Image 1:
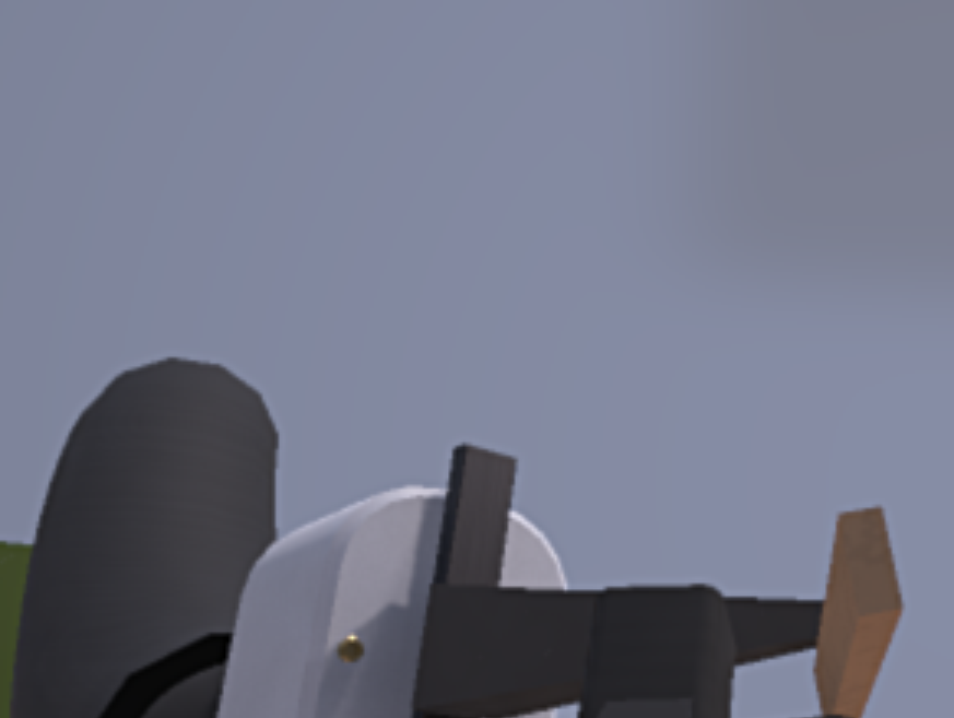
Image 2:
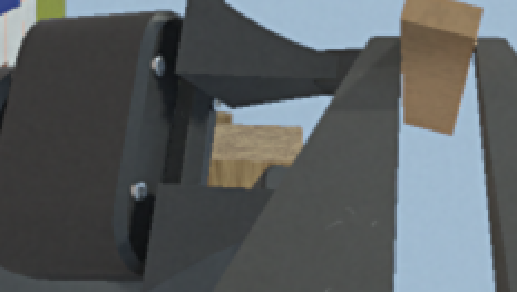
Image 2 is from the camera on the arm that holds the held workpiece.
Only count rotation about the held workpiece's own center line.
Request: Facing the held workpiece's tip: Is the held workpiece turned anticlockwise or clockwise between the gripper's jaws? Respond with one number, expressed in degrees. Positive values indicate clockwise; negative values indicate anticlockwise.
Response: -14
